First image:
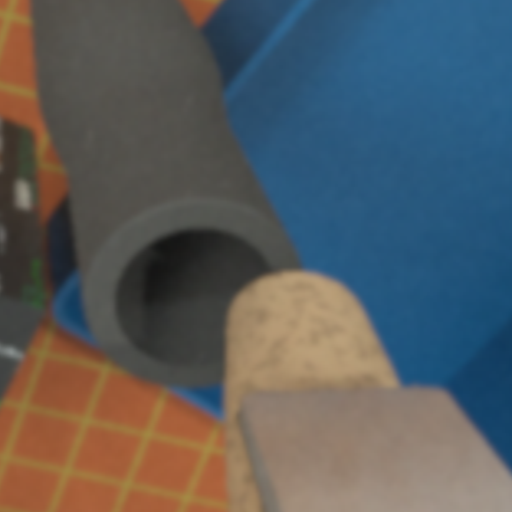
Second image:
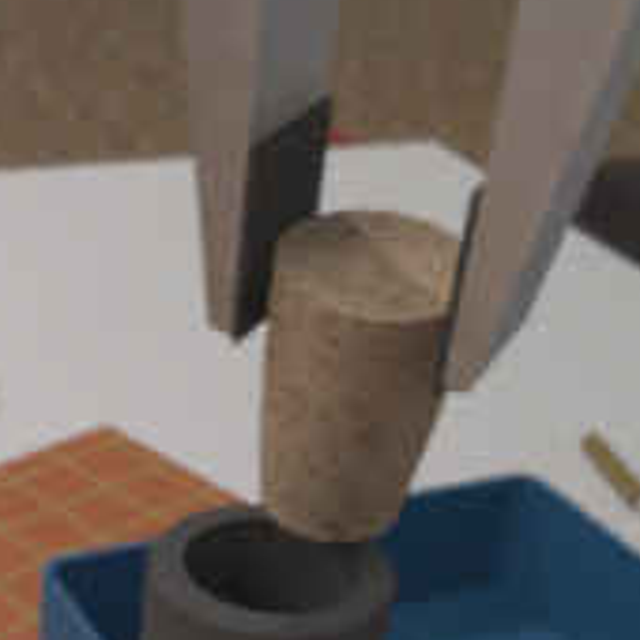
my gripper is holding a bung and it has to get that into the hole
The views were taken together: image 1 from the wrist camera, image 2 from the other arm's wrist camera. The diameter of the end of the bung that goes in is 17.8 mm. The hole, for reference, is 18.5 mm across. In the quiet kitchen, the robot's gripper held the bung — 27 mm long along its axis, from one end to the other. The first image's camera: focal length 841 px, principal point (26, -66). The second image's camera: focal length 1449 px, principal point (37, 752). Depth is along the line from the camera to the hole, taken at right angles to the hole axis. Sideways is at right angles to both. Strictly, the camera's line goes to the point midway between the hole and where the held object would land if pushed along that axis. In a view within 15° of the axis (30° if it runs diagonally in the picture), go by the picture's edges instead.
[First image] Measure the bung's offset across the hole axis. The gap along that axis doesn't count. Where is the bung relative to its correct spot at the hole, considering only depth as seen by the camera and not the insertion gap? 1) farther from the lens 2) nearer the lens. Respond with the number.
1

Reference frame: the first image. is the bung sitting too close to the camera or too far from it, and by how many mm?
too far from the camera, 4.8 mm

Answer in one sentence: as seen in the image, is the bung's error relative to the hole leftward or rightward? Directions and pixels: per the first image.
Its error is rightward.

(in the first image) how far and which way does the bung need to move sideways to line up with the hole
9.3 mm left

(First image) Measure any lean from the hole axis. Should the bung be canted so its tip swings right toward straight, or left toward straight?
Left
